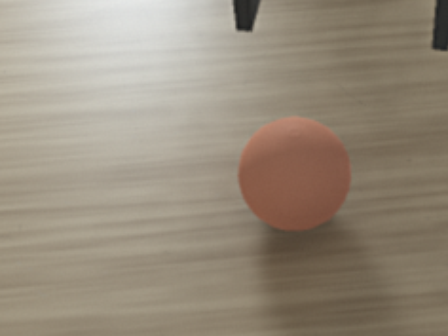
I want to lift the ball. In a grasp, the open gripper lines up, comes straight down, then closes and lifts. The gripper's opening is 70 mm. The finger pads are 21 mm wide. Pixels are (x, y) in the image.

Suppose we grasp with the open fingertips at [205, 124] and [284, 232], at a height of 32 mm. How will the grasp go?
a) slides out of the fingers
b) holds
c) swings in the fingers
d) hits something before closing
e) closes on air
a
